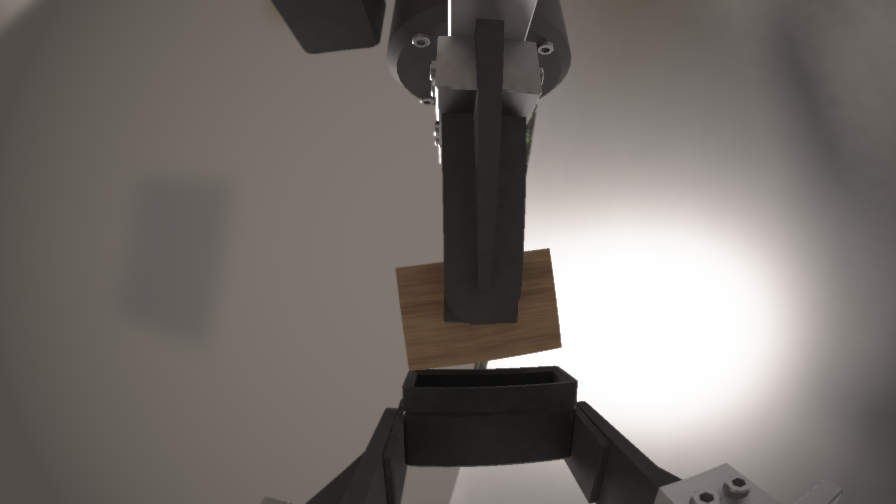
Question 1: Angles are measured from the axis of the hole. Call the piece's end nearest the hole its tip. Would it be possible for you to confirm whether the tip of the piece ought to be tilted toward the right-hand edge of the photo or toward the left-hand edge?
It ought to be tilted toward the left-hand edge.
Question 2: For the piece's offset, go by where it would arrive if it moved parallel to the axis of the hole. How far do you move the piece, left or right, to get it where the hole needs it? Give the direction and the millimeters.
1 mm right
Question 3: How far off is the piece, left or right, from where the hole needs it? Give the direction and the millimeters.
1 mm left
